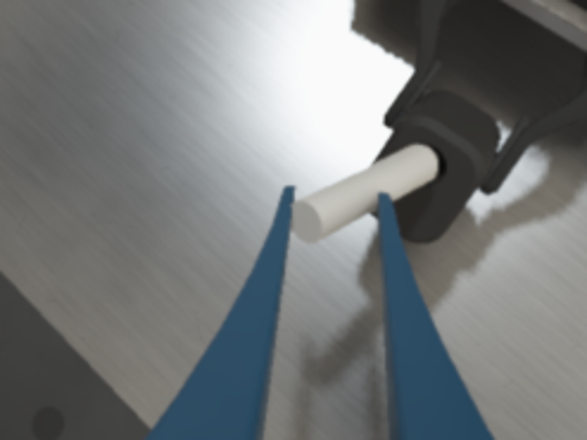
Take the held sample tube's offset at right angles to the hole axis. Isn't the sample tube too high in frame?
Yes
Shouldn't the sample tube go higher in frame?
No
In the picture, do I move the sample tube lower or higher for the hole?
Move it lower in the picture.
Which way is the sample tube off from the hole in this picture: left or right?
right
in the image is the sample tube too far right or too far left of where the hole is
too far right
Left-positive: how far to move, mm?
1 mm
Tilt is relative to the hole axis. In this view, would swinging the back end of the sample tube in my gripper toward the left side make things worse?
Yes
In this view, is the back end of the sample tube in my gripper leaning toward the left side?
Yes
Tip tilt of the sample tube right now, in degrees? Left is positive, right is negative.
-19°
